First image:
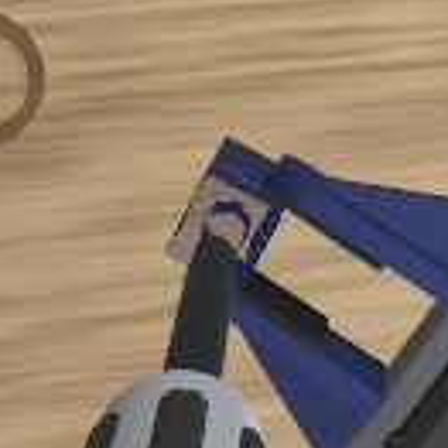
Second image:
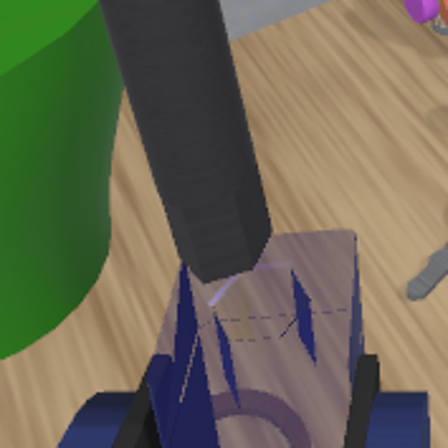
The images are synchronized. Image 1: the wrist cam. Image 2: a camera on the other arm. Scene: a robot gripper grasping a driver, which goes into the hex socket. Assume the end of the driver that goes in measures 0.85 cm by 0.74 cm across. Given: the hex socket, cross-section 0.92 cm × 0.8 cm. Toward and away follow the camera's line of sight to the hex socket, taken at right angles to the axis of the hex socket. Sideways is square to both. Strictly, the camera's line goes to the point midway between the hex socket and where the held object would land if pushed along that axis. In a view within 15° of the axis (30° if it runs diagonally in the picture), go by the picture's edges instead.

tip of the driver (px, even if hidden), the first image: (214, 254)
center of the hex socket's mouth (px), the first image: (223, 234)
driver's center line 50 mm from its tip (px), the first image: (191, 382)
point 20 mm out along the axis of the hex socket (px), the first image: (213, 265)
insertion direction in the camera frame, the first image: [-0.07, -0.18, 0.98]
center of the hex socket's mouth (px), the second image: (260, 299)
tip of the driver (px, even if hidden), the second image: (227, 248)
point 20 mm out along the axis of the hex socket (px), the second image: (237, 133)
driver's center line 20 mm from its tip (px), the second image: (182, 80)
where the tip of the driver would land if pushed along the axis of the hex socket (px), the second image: (236, 301)
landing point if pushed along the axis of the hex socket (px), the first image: (217, 244)
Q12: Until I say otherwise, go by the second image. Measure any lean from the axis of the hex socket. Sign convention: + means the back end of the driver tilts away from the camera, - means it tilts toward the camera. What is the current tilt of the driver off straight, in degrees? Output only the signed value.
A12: -3
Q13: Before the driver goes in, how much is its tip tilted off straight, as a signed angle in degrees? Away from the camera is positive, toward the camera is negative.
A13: +3°
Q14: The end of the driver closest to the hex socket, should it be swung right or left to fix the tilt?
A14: It should be swung left.
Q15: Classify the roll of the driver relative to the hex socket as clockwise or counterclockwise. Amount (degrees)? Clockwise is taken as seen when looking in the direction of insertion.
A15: counterclockwise, 13°
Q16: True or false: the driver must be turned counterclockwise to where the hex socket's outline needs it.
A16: False
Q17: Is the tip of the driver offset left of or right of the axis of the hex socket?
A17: left
